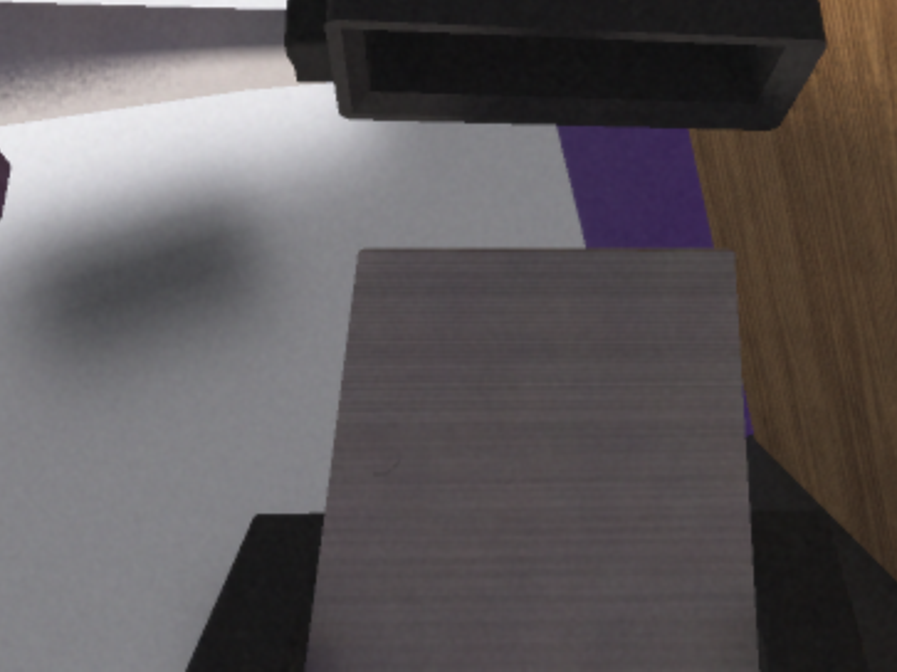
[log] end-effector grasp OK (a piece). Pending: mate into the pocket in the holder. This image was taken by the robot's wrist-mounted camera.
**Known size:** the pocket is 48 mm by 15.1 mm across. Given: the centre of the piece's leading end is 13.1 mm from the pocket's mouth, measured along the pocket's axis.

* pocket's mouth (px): [575, 81]
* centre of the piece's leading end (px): [549, 266]
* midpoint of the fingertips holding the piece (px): [542, 537]
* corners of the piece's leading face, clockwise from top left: [364, 248], [729, 248], [719, 283], [382, 283]
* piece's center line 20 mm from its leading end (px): [544, 422]
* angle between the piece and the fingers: 41°
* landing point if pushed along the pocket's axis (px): [548, 176]
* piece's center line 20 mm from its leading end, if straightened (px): [552, 422]
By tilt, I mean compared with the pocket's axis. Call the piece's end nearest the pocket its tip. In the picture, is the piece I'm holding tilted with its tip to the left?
No
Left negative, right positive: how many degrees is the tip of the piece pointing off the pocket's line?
3°
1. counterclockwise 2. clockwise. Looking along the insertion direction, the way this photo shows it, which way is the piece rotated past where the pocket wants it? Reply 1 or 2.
1
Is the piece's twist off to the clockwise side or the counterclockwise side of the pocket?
counterclockwise
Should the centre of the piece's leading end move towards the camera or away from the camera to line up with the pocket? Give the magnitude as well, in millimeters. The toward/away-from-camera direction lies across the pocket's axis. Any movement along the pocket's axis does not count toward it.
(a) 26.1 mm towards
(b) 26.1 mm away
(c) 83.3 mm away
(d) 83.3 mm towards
a
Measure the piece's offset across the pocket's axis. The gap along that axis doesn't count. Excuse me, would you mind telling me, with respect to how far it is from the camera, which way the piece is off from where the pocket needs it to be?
Too far from the camera
